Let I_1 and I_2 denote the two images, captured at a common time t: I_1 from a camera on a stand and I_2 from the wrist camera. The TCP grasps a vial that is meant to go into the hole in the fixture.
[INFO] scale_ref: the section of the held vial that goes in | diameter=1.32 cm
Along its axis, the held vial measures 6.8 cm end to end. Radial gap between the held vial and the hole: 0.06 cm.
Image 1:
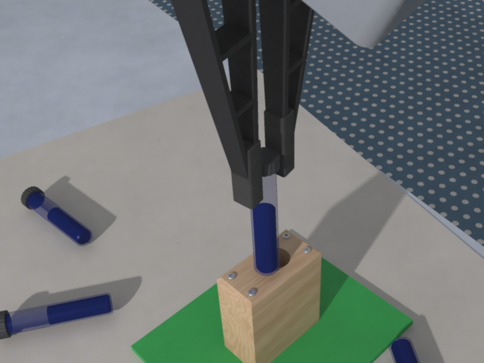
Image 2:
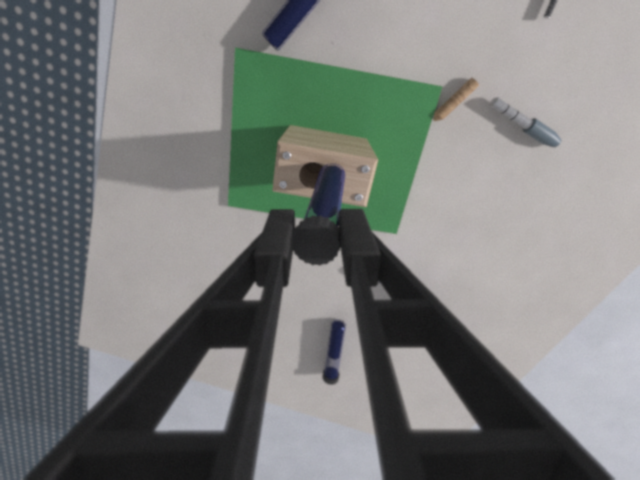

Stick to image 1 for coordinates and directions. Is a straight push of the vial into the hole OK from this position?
No. Tilt the vial's tail end 6.7 degrees towards the camera, pivoting on its tip. Move the vial 5.3 mm right and 8.9 mm away from the camera. Then push it straight in.
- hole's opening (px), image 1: (276, 257)
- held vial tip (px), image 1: (266, 267)
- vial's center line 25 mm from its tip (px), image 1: (265, 229)
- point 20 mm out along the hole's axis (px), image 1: (275, 230)
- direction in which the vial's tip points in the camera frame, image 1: [0.06, 0.83, 0.56]
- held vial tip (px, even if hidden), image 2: (332, 174)
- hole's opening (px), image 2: (312, 175)
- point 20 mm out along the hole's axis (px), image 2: (310, 187)
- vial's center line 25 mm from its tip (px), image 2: (327, 194)
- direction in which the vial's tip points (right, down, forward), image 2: [0.13, -0.51, 0.85]
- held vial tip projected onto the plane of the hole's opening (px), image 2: (332, 173)
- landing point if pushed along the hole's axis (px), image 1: (267, 270)
